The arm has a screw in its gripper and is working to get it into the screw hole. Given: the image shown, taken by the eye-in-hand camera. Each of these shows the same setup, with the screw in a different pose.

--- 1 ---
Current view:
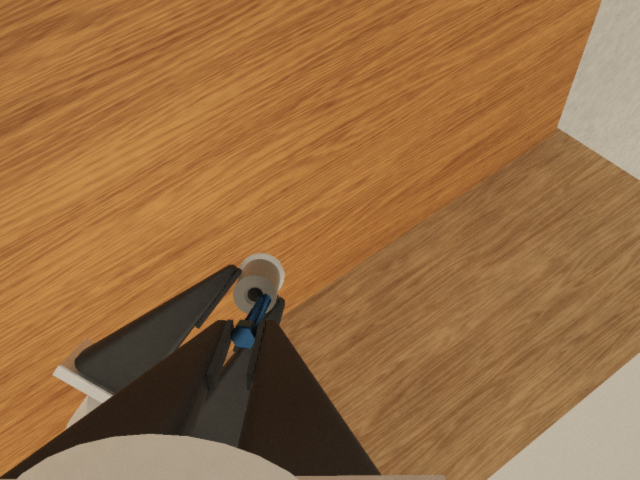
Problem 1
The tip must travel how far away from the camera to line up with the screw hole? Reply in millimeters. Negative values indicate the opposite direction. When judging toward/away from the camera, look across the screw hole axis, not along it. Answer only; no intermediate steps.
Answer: 1.4
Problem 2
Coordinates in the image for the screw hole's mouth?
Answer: (254, 295)
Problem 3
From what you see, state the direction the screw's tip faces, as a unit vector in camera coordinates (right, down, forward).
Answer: [0.11, -0.28, 0.95]

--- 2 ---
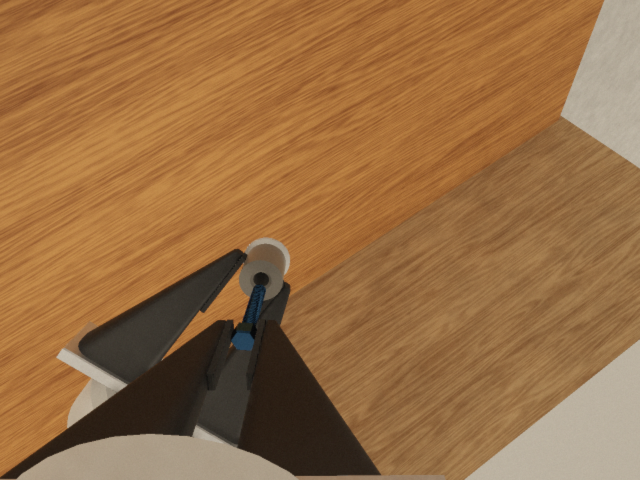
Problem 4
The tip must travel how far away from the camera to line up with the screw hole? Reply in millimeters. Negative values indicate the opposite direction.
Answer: -1.7
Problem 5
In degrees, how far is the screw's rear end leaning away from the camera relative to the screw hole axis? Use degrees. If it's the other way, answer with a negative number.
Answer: 8.7
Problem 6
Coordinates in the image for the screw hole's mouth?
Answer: (260, 280)
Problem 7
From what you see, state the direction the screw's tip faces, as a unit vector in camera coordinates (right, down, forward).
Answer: [0.04, -0.46, 0.89]

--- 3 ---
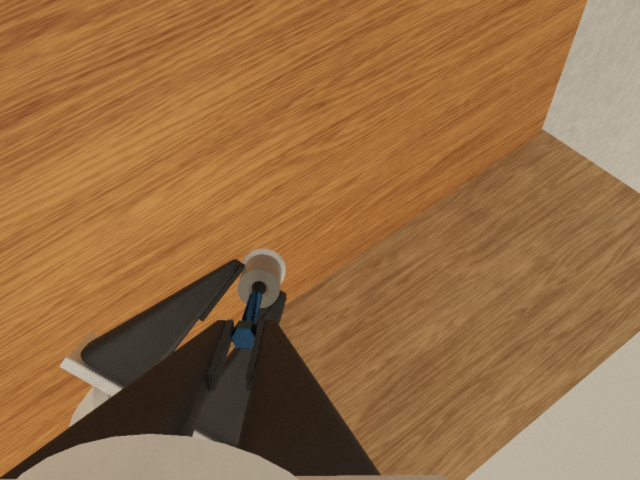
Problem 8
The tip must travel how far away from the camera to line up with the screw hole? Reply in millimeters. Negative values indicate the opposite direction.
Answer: 1.5
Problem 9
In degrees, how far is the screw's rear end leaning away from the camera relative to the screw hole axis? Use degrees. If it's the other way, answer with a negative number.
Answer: 1.9
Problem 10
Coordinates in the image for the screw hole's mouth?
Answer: (258, 289)
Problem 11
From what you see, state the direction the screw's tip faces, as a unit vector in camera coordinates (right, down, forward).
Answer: [-0.02, -0.33, 0.94]

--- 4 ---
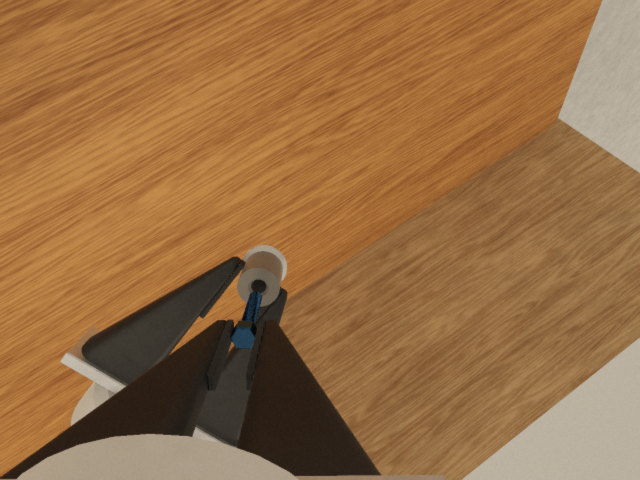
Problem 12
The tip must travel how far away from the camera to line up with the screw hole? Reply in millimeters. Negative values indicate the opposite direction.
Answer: 0.0
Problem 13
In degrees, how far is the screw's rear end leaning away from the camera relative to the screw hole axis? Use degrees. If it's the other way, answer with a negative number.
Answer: 0.0
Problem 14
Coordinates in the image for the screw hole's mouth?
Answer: (258, 287)
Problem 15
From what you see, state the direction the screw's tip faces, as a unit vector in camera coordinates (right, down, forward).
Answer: [-0.02, -0.33, 0.94]
